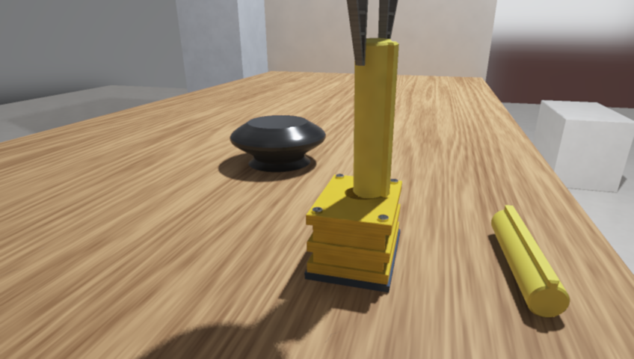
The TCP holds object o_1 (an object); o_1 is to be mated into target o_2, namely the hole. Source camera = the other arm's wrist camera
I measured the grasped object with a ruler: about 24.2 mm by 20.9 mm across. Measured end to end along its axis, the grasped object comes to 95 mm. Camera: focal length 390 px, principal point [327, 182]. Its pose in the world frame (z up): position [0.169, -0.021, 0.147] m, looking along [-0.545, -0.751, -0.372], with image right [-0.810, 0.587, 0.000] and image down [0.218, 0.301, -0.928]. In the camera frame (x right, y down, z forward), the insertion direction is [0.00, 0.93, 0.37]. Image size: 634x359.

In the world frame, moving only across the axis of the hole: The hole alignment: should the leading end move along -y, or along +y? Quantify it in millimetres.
-y, 3.7 mm
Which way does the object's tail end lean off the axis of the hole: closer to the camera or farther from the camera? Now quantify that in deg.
closer, 7°
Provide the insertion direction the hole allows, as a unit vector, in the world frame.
[0.00, 0.00, -1.00]
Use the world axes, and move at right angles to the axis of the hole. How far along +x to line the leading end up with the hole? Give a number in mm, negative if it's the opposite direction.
3.6
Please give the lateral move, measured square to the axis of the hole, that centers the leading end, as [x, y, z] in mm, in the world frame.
[3.6, -3.7, 0.0]
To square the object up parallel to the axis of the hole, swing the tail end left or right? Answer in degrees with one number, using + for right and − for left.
1
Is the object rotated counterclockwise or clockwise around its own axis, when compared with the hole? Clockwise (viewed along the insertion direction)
clockwise
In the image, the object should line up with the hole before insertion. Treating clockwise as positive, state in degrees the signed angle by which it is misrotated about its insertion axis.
+21°
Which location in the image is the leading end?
[368, 191]
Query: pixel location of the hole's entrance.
[361, 192]
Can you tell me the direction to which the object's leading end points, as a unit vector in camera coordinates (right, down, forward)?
[0.02, 0.88, 0.48]
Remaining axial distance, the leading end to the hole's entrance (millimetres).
1.2 mm
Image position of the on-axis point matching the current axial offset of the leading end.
[361, 191]
